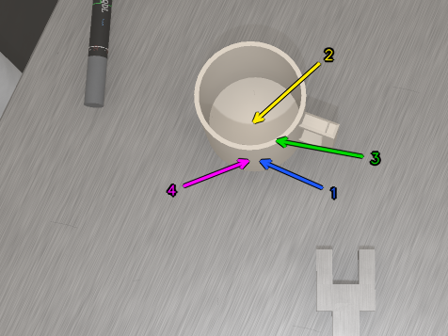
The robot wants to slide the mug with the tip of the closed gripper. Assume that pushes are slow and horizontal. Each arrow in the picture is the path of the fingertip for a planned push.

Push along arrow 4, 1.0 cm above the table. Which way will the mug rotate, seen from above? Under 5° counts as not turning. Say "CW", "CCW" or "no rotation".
CCW
